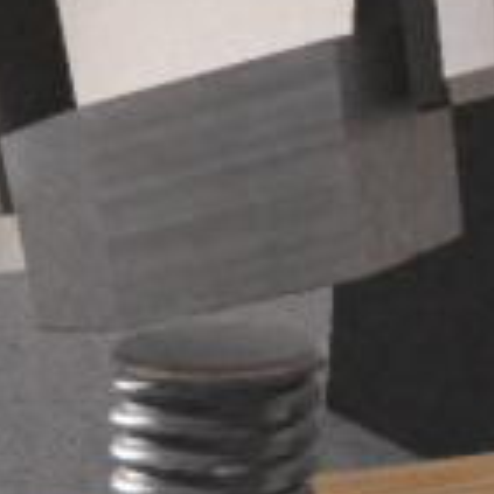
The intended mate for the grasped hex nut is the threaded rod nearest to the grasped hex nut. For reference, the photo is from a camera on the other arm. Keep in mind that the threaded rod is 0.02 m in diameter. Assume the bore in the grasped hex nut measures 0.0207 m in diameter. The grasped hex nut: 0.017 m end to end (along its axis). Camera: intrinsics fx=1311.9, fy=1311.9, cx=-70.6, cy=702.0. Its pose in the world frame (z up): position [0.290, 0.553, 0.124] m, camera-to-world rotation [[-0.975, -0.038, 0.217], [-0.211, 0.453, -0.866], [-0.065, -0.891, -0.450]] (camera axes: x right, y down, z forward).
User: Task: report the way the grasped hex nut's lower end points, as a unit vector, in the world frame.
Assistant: [-0.19, 0.07, -0.98]

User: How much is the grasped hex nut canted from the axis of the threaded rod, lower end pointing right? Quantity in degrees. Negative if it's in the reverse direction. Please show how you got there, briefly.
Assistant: Lower end at (241, 285)
10 mm back along its center line: (223, 167)
If it were straight, that would be at (245, 164)
The difference has a component of 22.8 px left
At about 11.96 px/mm, that's 22.8 / 11.96 = 1.9 mm
Its top leans asin(1.9 / 10) = 11° that way, so its lower end points right
Final answer: 11

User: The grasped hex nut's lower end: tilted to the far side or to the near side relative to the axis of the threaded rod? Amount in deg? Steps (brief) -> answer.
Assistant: If it were straight, the grasped hex nut would be seen about 80° from end-on
It's seen about 85° from end-on
Its top leans 85 - 80 = 5° to the far side, so its lower end points to the near side
Final answer: near side, 5°

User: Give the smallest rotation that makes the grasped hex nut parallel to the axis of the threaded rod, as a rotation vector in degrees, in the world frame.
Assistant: [-4, -11, 0]

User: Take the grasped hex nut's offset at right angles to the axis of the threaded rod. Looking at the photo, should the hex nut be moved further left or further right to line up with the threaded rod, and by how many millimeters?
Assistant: Further left, 2.0 mm

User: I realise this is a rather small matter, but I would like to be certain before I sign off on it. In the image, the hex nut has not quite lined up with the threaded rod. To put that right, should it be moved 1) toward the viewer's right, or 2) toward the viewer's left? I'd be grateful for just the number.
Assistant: 2

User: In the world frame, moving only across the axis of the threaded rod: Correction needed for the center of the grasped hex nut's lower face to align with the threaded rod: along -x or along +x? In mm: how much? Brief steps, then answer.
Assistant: Move right ≈ -2.0 mm, along [-1.00, -0.01, 0.00]
Move to the far side ≈ 0.6 mm, along [0.01, -1.00, 0.00]
x: -2.0 × -1.0 + 0.6 × 0.01 = 2.0 mm
Final answer: +x, 2.0 mm

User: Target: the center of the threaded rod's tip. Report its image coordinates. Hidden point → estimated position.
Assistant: (216, 343)

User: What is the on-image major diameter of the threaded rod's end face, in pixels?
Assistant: 202 px

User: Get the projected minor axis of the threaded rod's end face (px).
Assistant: 42 px

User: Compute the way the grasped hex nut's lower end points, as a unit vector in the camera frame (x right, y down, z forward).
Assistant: [0.23, 0.91, 0.34]

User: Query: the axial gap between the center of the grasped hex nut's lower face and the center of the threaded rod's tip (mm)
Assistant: 5.1 mm

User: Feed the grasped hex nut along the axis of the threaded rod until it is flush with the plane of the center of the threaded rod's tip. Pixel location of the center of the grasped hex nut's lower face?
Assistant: (238, 344)

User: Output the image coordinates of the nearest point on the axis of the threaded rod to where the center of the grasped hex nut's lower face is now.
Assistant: (217, 285)

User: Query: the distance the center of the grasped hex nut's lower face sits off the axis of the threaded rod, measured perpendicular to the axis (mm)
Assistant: 2.1 mm
